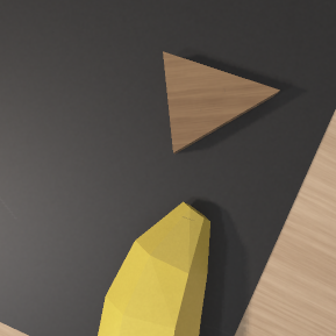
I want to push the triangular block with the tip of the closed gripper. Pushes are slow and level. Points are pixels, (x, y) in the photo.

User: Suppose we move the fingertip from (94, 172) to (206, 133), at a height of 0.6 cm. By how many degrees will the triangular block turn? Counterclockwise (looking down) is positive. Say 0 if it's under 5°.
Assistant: 46
